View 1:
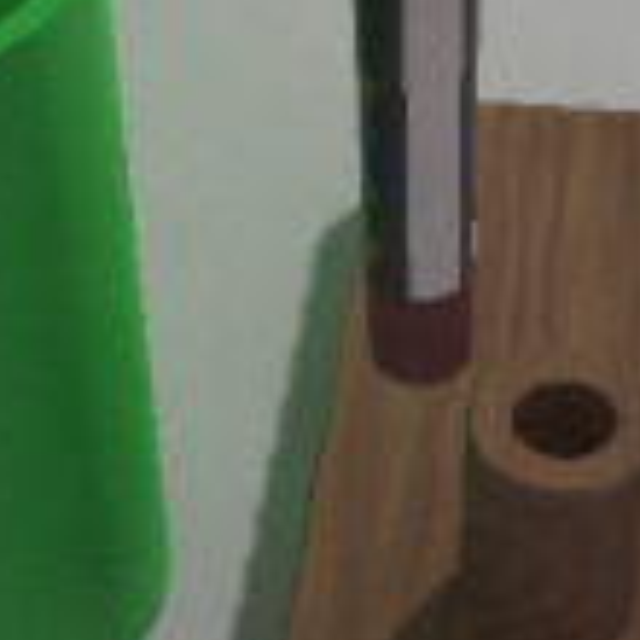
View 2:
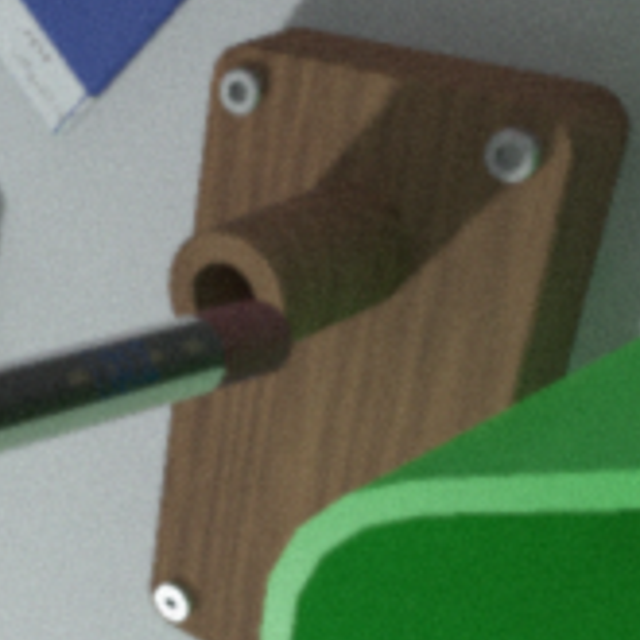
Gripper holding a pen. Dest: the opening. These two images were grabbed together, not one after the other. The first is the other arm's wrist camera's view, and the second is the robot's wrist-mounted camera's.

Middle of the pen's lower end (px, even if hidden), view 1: (420, 352)
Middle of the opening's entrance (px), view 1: (564, 418)
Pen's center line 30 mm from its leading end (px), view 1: (417, 72)
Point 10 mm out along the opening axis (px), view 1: (572, 329)
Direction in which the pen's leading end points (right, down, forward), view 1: [0.05, 0.74, 0.67]
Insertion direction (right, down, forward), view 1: [0.03, 0.82, 0.57]
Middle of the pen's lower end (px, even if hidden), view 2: (263, 336)
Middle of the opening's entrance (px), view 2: (223, 297)
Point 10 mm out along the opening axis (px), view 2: (161, 323)
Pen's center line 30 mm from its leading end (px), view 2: (57, 392)
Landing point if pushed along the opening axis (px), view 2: (316, 312)
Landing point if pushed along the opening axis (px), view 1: (419, 427)
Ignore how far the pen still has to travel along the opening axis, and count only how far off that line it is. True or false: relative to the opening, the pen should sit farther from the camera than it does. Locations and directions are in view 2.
True
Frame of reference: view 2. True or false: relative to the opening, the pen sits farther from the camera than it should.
False
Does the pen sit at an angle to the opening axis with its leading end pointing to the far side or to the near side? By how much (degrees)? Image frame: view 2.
Far side, 5°
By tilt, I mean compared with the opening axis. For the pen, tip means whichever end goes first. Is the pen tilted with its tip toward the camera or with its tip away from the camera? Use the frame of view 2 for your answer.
It's tilted 5° with its tip away from the camera.
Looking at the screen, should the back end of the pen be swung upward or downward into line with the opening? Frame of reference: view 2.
downward
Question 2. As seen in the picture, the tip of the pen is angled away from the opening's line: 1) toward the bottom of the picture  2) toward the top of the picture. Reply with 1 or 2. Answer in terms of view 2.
1
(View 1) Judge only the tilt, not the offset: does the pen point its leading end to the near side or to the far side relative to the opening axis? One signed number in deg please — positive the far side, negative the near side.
7
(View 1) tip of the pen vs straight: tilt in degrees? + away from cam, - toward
+7°
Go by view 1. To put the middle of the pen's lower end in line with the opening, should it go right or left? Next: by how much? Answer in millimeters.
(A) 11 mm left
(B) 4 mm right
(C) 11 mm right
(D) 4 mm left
C
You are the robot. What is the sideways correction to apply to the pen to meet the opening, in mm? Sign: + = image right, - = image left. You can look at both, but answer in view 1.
+11 mm
